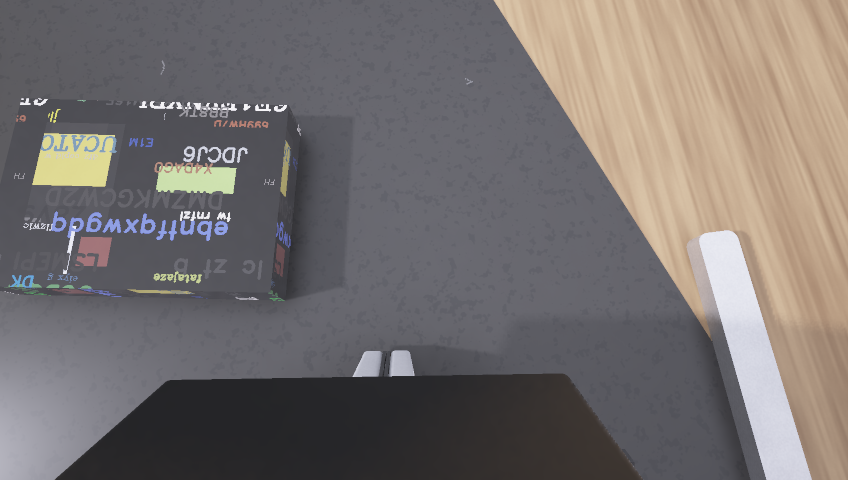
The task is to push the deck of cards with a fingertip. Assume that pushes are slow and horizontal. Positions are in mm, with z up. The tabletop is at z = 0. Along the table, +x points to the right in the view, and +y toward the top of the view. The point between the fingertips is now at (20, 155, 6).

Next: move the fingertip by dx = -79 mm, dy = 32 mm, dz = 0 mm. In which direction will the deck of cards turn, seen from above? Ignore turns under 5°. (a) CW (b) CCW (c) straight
c

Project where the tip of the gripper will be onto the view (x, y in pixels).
(168, 280)

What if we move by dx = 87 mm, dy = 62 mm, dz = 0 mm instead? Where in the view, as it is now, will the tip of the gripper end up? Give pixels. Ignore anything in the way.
(619, 202)

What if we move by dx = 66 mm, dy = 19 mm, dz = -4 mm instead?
(571, 319)
